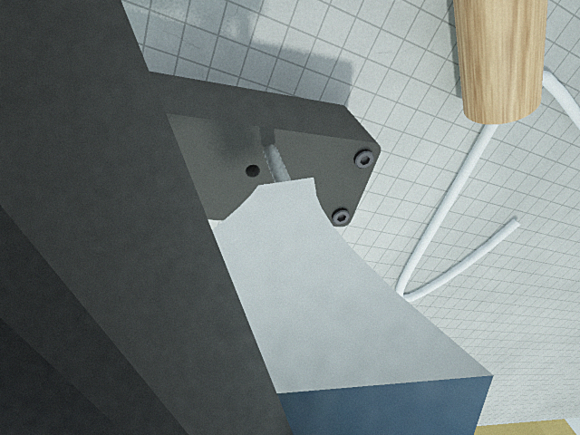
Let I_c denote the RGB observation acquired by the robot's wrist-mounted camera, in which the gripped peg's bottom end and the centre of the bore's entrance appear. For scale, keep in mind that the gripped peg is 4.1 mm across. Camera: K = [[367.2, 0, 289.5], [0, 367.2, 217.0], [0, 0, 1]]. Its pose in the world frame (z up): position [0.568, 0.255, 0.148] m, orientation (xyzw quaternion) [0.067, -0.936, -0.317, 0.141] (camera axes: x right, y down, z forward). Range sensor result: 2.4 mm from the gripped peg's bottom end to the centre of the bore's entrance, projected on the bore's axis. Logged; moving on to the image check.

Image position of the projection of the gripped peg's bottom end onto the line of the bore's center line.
(253, 175)
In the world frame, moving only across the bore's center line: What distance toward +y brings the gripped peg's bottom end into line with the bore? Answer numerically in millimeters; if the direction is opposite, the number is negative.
8.8
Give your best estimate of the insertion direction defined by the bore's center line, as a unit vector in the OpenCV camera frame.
[-0.22, -0.61, 0.76]
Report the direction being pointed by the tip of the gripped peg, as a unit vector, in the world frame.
[-0.01, 0.04, -1.00]
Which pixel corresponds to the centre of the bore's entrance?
(252, 171)
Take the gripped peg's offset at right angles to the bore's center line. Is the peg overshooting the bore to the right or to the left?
right
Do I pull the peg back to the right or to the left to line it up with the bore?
left
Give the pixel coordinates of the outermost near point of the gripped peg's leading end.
(268, 145)
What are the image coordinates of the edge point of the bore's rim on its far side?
(254, 176)
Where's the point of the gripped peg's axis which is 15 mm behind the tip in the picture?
(280, 175)
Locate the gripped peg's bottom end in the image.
(270, 150)
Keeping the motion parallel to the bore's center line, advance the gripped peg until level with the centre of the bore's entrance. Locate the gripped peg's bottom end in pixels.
(268, 146)
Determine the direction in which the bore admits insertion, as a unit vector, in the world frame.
[0.00, 0.00, -1.00]
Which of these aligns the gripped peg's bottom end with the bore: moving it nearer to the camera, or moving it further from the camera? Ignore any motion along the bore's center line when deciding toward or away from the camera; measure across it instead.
further
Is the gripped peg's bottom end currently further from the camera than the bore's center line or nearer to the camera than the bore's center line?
nearer
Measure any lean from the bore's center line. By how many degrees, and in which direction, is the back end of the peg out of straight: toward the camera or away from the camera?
3°, toward the camera
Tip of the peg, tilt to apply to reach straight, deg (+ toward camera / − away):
3°
